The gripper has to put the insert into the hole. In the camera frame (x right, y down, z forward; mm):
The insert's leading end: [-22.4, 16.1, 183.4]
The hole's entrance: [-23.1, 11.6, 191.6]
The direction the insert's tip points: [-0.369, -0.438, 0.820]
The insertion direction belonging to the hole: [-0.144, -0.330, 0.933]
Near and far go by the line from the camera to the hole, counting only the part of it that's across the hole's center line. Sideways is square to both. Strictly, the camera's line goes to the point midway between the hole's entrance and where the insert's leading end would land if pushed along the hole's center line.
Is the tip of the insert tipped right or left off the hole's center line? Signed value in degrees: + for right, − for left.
-13
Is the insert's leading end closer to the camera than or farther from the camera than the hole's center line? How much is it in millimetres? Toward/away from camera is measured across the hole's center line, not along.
farther, 1.5 mm
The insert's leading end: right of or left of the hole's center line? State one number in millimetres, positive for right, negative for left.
-0.7
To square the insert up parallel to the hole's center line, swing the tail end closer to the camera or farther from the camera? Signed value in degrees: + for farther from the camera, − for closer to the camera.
-9
